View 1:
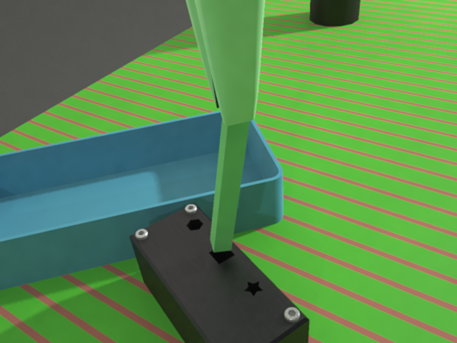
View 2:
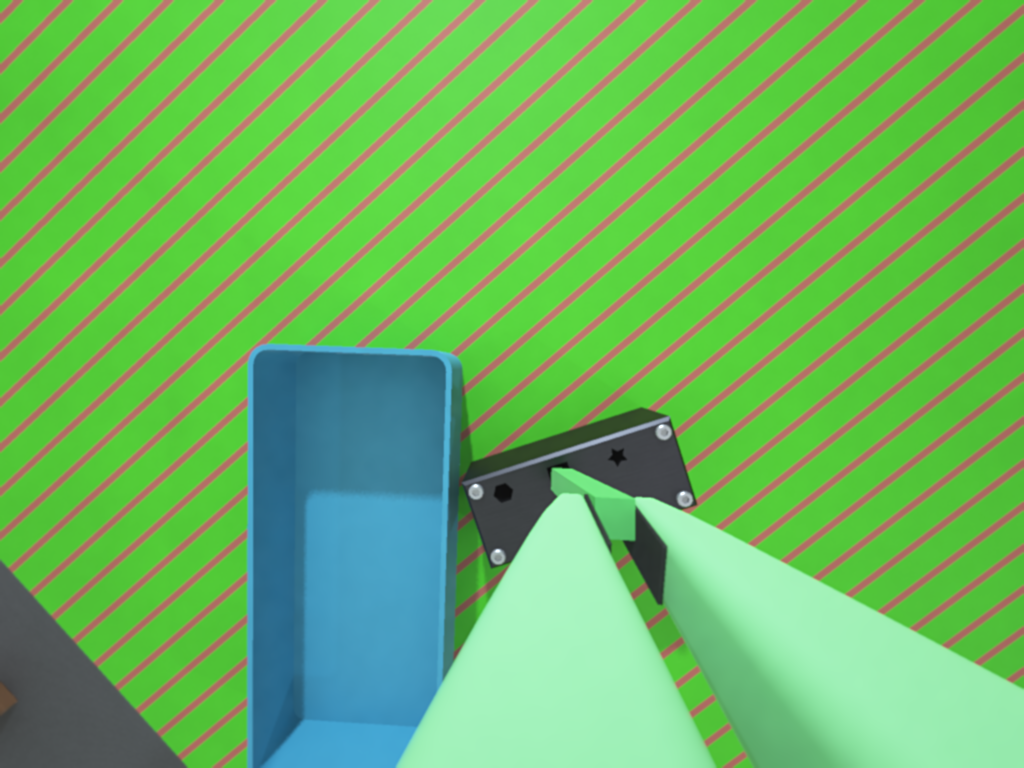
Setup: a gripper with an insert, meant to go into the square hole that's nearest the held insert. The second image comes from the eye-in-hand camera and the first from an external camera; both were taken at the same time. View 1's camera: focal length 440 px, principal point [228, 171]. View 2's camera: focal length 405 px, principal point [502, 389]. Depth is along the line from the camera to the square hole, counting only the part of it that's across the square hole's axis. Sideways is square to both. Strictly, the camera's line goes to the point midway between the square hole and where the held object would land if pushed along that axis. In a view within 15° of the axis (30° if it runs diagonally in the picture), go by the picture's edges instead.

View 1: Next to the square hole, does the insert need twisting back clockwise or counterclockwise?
counterclockwise

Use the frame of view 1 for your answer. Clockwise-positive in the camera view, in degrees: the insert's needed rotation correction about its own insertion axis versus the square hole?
-21°

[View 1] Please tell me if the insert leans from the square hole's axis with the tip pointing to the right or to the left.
left
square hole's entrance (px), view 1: [221, 253]
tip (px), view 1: [220, 244]
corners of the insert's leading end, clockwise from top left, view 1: [210, 239], [227, 237], [231, 250], [213, 252]
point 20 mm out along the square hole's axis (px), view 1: [218, 226]
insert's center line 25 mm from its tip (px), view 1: [225, 207]
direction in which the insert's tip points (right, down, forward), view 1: [-0.10, 0.80, 0.59]
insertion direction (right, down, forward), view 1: [0.08, 0.78, 0.62]
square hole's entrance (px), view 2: [560, 474]
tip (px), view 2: [561, 479]
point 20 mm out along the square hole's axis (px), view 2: [565, 488]
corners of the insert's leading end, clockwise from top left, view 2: [551, 468], [572, 469], [571, 490], [551, 489]
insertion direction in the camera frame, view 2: [0.03, -0.06, 1.00]
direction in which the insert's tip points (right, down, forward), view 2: [0.01, 0.12, 0.99]
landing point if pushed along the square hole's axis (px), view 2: [560, 474]
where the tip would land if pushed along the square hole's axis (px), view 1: [221, 253]
